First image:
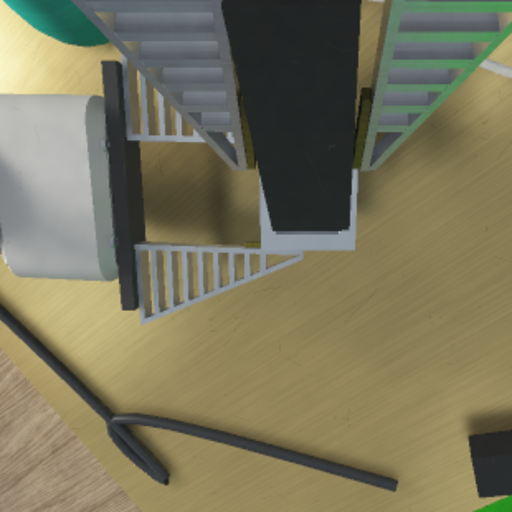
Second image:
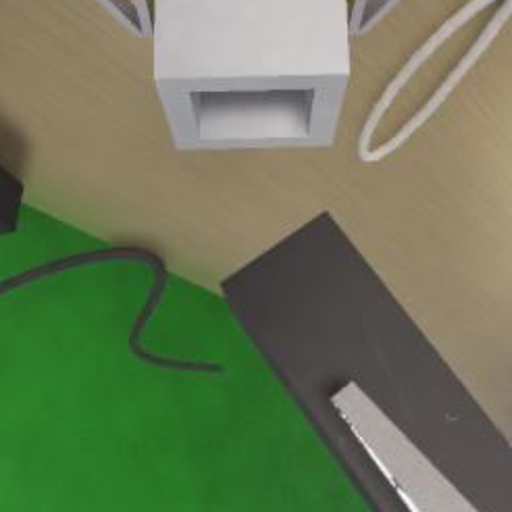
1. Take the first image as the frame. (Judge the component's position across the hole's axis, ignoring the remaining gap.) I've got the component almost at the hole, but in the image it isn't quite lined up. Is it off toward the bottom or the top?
top

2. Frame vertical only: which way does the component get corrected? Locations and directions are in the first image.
Toward the bottom

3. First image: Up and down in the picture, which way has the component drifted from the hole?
Up

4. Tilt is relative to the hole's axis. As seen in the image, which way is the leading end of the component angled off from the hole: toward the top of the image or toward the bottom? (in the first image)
bottom

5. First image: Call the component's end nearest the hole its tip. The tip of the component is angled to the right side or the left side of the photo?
It is angled to the right side.
